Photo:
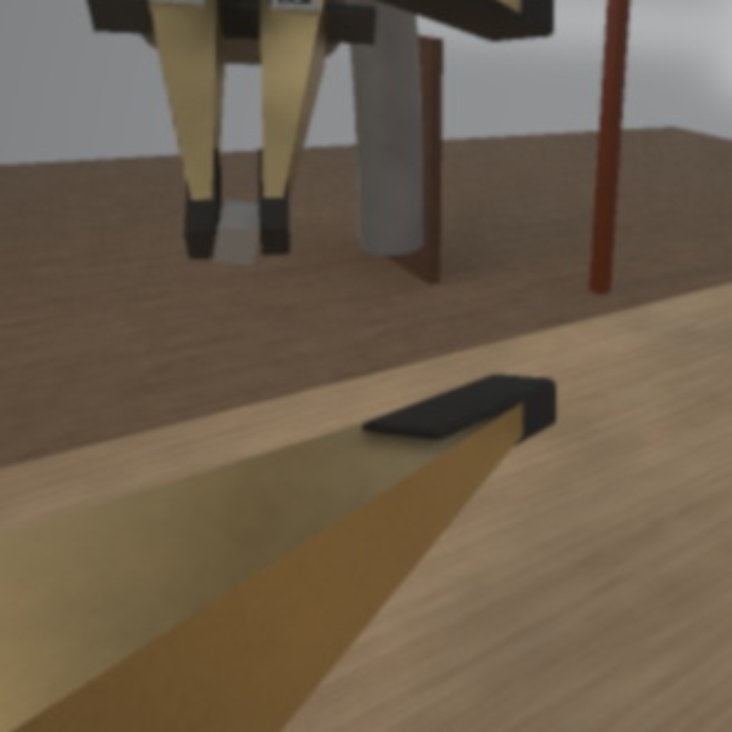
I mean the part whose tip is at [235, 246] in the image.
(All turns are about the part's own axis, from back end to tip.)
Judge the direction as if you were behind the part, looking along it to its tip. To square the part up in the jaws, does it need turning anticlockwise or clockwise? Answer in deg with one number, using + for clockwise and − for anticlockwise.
10.0
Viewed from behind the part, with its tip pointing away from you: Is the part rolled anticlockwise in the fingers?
yes
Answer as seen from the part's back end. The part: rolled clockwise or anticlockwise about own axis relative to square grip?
anticlockwise
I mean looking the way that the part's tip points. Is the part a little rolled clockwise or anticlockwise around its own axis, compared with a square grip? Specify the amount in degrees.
anticlockwise, 10.0 degrees
